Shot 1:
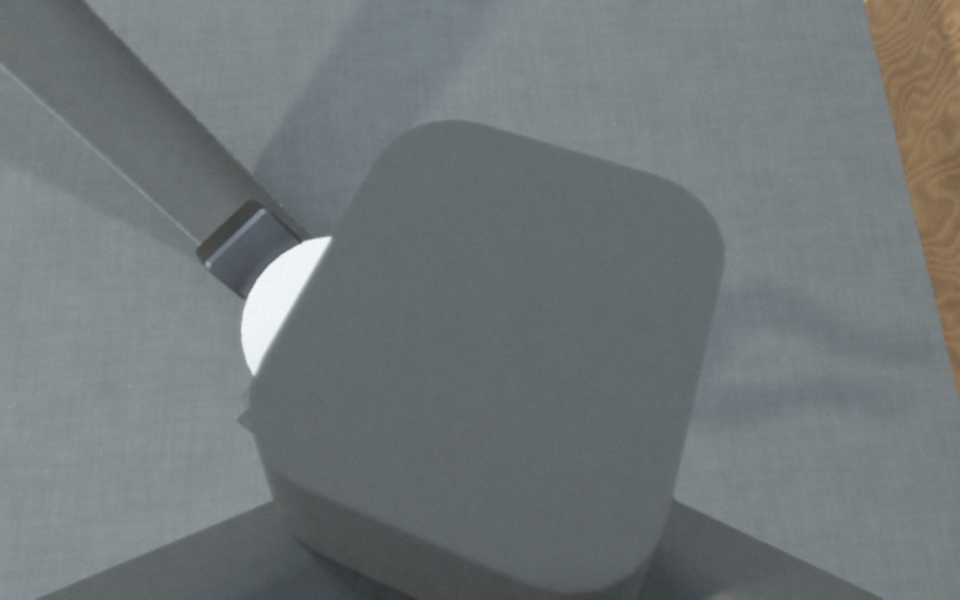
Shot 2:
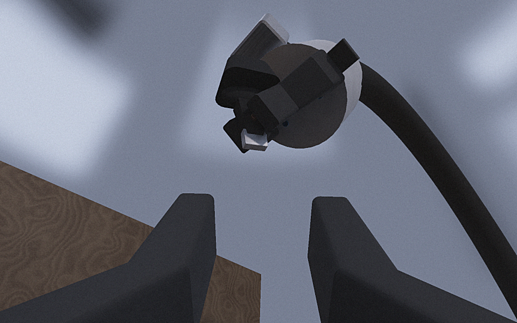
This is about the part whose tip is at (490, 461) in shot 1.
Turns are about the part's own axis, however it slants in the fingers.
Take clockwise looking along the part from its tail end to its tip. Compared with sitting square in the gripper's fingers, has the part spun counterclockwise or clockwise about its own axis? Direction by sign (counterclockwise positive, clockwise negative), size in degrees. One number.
-20
